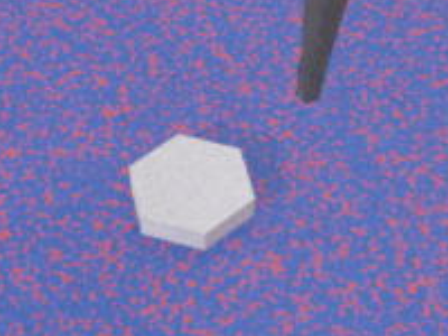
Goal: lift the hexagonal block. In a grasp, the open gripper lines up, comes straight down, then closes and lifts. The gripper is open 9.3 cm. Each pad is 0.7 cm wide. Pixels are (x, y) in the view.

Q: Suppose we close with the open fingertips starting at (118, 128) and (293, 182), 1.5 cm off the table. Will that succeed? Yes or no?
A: No
